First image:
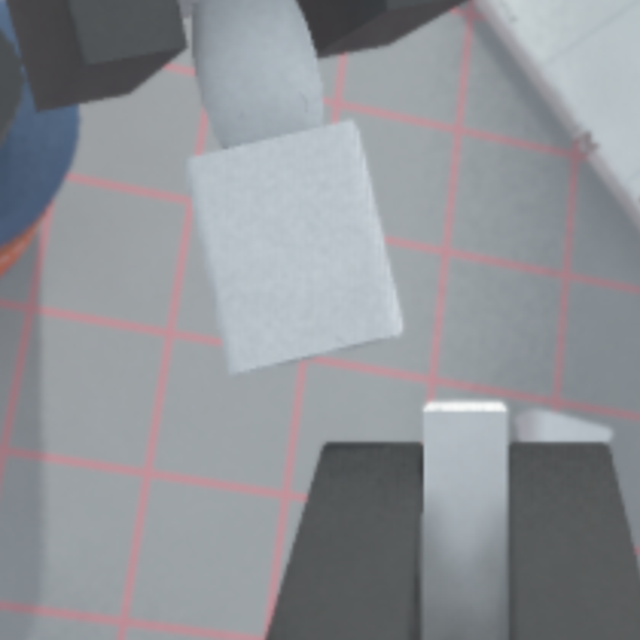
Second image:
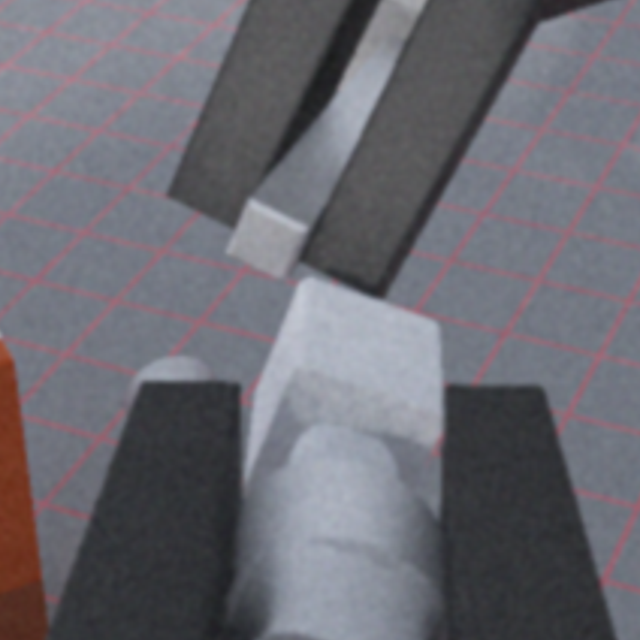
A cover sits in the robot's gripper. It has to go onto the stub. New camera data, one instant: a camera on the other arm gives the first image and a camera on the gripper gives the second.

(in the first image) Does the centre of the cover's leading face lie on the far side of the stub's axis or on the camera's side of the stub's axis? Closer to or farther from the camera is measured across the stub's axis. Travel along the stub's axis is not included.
far side
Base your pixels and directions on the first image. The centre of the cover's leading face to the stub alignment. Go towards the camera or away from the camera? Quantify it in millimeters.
towards, 5 mm
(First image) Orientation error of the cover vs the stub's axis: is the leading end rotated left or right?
right
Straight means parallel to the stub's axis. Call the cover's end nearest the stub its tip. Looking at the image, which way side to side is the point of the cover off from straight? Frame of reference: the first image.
Right
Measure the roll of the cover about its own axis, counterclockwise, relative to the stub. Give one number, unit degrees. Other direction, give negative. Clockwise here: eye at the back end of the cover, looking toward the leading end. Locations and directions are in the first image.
1
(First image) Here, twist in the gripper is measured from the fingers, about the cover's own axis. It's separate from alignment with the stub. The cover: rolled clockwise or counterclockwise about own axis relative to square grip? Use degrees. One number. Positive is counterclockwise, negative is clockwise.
-20
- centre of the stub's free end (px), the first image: (465, 402)
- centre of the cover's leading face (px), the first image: (320, 354)
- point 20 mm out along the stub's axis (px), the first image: (466, 123)
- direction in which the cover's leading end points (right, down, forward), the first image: [0.23, 0.97, -0.12]
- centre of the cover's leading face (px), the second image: (346, 360)
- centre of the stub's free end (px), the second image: (265, 242)
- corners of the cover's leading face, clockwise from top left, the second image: (303, 273), (442, 322), (388, 444), (252, 397)
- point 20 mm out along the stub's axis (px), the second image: (191, 337)
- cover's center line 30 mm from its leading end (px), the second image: (339, 559)
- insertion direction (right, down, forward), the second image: [0.24, -0.25, 0.94]
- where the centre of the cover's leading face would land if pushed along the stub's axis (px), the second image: (356, 343)
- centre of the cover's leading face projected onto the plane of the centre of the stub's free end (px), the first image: (319, 400)
